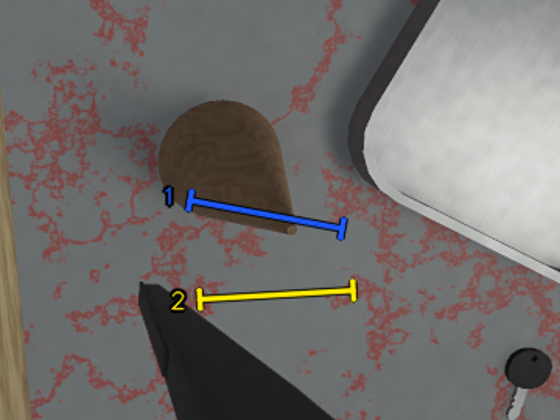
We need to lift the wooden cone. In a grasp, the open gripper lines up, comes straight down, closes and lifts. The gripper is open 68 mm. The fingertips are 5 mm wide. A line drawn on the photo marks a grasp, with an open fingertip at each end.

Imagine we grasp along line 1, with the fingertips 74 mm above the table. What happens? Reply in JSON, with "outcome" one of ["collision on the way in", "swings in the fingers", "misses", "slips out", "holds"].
{"outcome": "holds"}
